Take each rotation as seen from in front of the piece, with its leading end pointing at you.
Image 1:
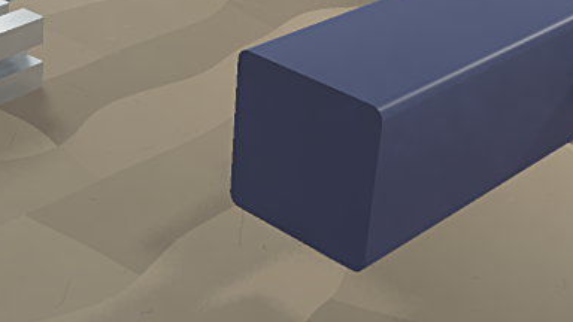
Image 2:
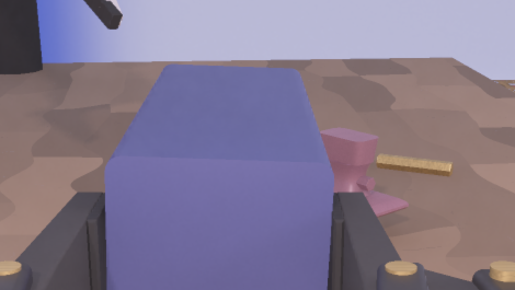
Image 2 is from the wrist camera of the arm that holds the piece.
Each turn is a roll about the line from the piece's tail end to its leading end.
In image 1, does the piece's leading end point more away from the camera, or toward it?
Toward
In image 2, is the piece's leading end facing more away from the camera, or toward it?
Away
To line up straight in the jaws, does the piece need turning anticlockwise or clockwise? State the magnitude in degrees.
2.2° clockwise
